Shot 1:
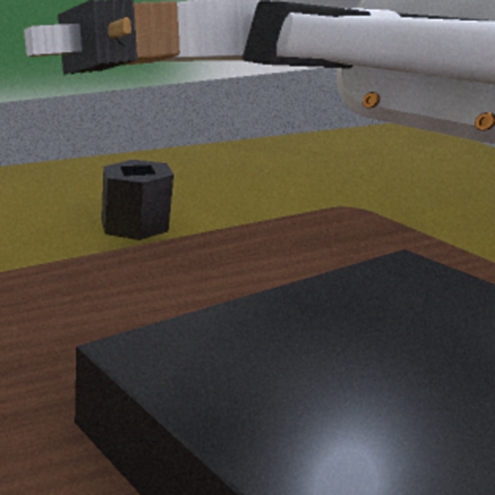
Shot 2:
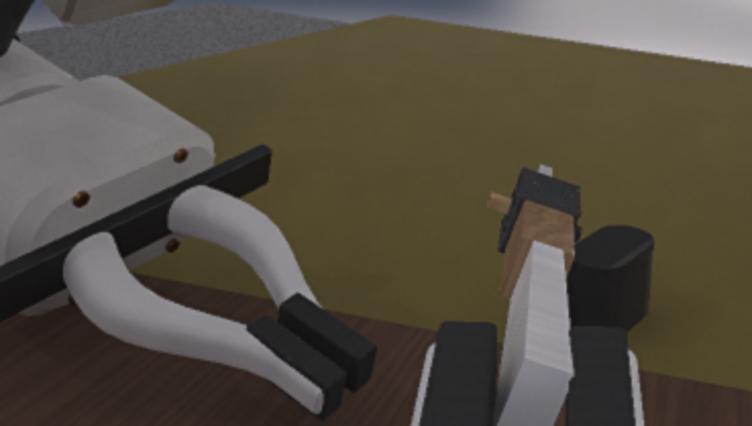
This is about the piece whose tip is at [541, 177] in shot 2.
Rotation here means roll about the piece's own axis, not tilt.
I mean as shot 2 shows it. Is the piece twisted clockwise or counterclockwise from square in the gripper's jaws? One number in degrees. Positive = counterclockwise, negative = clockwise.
-18
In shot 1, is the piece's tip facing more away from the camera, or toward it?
toward
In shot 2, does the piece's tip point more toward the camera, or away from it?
away
